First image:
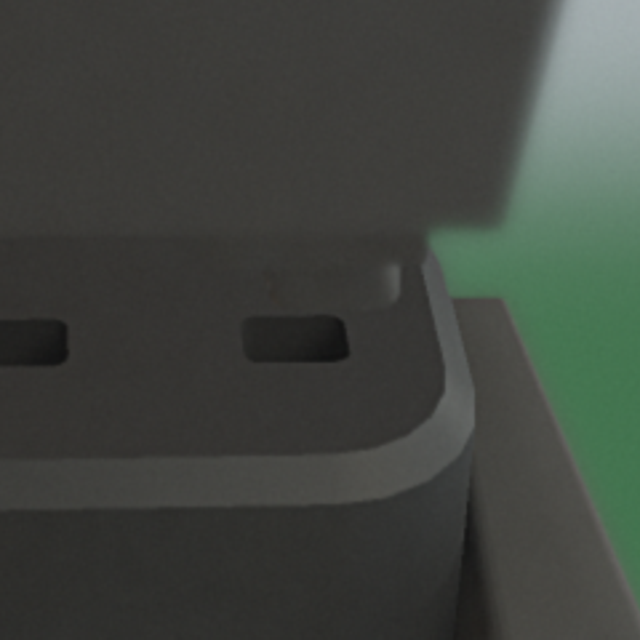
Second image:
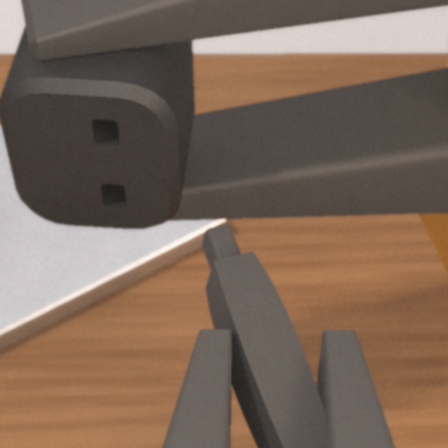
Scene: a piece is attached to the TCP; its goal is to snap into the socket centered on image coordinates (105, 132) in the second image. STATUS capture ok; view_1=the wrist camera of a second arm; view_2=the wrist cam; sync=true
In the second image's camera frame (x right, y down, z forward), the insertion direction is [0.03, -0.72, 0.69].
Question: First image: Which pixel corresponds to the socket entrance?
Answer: (294, 338)

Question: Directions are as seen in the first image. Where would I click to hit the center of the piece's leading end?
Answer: (336, 272)

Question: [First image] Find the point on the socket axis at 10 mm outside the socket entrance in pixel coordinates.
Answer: (305, 147)

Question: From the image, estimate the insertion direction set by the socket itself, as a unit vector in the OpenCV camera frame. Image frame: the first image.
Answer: [-0.02, 0.88, 0.47]

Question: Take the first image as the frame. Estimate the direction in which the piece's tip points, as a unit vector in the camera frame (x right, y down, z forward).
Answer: [0.18, 0.59, 0.79]

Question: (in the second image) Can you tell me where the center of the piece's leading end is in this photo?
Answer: (215, 234)

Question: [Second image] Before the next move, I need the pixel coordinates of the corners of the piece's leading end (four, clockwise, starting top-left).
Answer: (205, 228), (230, 222), (224, 240), (200, 246)

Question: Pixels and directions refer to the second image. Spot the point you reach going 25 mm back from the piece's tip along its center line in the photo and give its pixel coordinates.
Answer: (291, 432)

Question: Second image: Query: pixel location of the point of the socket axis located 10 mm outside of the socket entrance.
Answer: (91, 191)

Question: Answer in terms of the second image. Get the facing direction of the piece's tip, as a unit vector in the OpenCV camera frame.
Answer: [-0.37, -0.81, 0.45]

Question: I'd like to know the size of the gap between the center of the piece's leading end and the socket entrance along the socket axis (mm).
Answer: 15 mm

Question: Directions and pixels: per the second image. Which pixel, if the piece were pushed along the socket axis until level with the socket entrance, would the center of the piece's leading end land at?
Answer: (226, 143)

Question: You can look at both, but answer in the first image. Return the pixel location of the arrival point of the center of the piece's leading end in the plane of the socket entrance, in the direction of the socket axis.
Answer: (315, 594)

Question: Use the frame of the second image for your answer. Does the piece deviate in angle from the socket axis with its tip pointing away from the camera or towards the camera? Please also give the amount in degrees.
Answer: Towards, 9 deg

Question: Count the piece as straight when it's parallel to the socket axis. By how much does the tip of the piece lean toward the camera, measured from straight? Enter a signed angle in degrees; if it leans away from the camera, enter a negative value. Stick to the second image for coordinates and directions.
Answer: 9°

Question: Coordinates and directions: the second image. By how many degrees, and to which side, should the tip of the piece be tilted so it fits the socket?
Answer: 26° to the right

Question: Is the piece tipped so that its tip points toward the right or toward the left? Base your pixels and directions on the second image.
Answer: Its tip points toward the left.

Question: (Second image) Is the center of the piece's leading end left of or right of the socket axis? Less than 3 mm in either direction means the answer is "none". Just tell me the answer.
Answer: Right

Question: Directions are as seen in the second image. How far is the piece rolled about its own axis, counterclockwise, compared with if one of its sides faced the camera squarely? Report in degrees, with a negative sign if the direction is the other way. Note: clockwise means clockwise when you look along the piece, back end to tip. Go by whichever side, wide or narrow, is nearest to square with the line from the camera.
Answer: -18

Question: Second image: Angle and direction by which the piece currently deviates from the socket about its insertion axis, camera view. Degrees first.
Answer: 8° clockwise

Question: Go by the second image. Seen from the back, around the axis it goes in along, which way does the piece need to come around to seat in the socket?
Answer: Counterclockwise

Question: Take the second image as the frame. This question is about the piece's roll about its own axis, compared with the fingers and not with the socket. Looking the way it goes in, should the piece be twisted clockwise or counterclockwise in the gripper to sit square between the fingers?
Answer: It should be twisted counterclockwise in the gripper.

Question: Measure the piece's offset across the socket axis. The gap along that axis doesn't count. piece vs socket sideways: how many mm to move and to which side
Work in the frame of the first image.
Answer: 1 mm, left

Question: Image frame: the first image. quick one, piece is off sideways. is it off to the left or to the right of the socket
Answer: to the right
